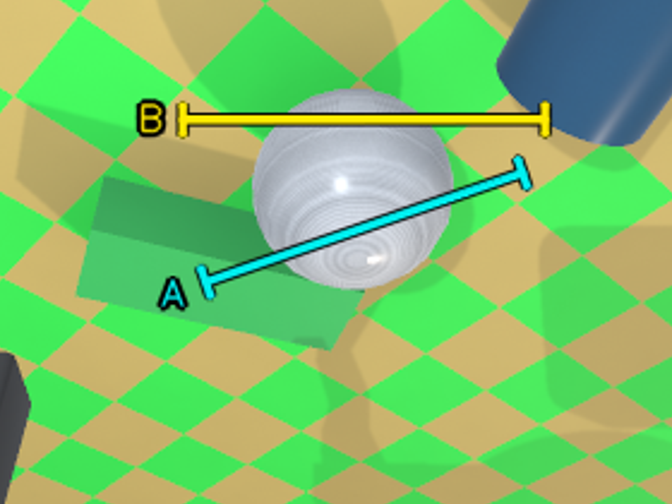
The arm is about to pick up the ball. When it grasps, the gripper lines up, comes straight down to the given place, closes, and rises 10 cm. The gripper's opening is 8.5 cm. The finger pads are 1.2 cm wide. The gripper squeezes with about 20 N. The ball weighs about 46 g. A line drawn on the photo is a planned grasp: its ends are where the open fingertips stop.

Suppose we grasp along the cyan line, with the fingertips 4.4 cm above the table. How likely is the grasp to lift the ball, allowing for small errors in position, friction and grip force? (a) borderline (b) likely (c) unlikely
c
